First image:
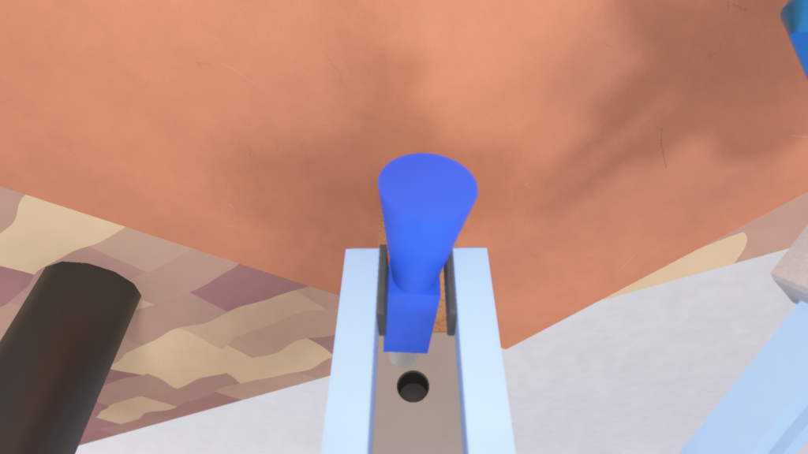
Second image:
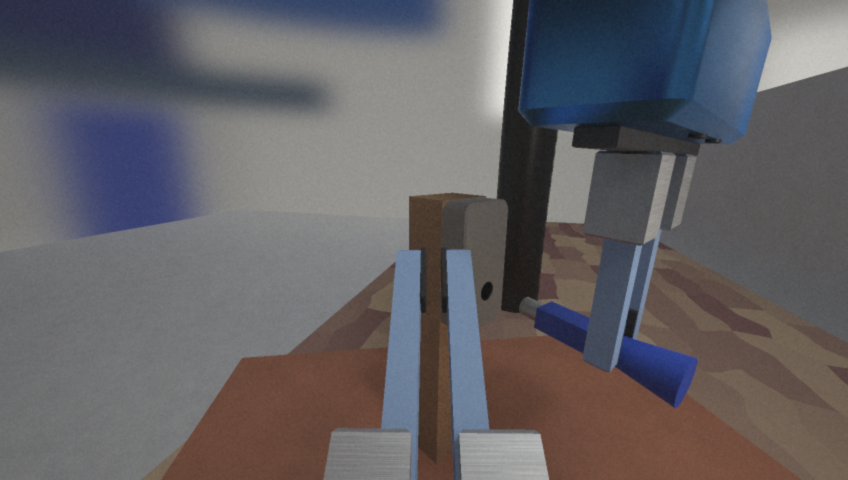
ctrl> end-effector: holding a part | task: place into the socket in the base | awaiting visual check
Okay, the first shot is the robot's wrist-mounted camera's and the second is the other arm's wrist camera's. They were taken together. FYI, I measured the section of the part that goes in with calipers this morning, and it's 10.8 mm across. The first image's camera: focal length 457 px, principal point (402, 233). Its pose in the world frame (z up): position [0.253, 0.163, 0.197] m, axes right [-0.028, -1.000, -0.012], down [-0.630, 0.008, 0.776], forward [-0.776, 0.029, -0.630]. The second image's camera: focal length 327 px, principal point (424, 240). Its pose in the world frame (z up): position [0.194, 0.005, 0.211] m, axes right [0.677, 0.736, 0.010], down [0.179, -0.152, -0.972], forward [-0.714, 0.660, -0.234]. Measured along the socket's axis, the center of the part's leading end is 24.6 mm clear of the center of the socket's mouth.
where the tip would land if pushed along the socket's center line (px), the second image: (489, 293)
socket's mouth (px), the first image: (413, 386)
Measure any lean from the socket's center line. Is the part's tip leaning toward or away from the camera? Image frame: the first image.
It's leaning toward the camera.
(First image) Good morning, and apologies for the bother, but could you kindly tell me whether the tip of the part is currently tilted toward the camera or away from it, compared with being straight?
Toward
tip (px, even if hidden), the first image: (402, 353)
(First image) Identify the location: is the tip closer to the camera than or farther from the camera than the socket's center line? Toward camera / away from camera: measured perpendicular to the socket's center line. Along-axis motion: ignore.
farther
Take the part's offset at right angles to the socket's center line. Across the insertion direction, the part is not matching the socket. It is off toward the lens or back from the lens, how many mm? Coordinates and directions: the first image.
Back from the lens, 2.3 mm.
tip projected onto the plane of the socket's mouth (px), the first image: (404, 380)
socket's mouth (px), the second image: (487, 291)
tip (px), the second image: (524, 305)
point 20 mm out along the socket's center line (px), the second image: (514, 301)
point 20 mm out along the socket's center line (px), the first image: (412, 364)
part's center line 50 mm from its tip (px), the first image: (416, 262)
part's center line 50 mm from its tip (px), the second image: (614, 348)
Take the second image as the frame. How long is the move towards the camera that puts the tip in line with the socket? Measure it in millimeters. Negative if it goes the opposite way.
3.9
